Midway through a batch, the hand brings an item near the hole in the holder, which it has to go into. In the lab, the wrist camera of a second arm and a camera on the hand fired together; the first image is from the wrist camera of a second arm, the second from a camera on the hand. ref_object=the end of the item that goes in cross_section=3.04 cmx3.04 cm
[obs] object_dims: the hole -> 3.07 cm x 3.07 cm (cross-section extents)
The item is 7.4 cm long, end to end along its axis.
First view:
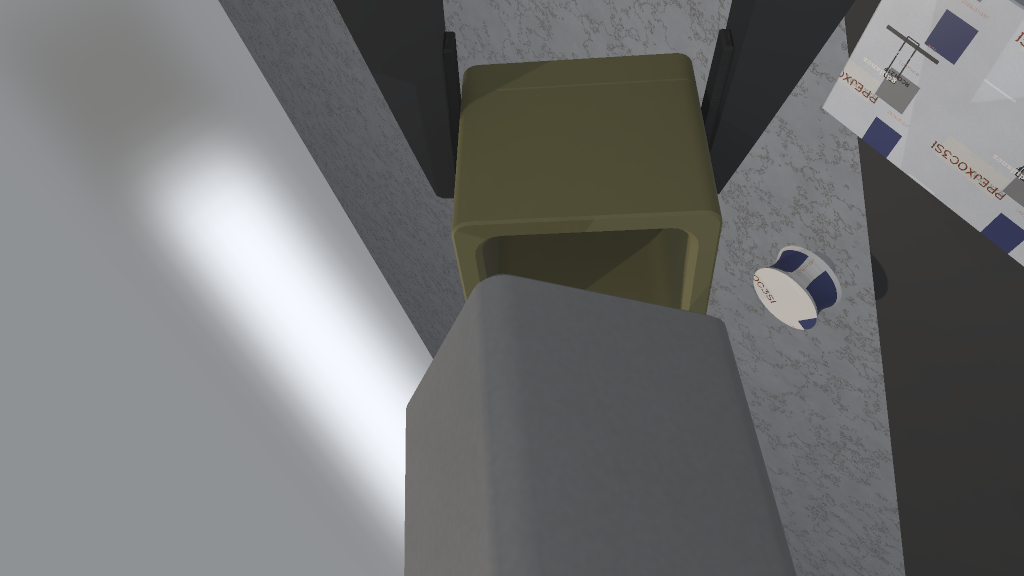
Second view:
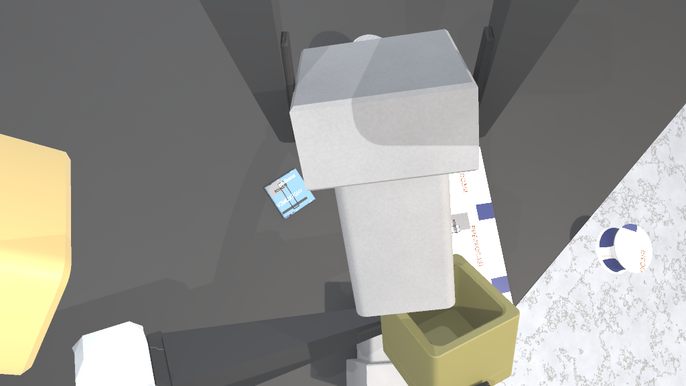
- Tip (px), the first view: (557, 364)
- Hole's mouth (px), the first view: (586, 300)
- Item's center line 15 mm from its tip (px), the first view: (572, 479)
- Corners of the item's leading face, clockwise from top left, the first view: (490, 270), (719, 317), (607, 433), (411, 406)
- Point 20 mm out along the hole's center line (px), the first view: (592, 412)
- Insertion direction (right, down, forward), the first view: [0.01, -0.79, 0.61]
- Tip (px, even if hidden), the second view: (402, 281)
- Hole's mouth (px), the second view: (446, 300)
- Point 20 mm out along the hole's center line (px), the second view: (447, 260)
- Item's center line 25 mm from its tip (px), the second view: (395, 219)
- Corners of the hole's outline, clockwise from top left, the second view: (389, 290), (455, 260), (507, 310), (436, 346)
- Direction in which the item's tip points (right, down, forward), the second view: [0.14, 0.83, 0.53]
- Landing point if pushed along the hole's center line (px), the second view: (404, 332)
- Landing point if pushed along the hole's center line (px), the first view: (553, 210)
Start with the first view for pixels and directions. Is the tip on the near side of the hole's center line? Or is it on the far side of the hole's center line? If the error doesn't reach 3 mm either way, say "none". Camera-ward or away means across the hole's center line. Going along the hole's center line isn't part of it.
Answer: Near side
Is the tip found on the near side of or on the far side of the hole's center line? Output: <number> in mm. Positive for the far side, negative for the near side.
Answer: -21
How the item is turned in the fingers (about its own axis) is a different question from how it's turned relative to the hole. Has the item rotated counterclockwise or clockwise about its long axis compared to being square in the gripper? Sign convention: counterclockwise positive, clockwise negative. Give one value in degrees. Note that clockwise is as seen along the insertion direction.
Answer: 0
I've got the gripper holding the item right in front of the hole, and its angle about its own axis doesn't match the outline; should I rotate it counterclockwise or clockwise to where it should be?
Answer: Rotate it 27° counterclockwise.
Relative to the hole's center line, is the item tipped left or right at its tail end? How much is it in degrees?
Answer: 5° right
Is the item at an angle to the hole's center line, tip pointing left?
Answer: Yes
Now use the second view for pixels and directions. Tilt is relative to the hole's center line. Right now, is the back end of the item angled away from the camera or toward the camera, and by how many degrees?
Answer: Away from the camera, 3 degrees
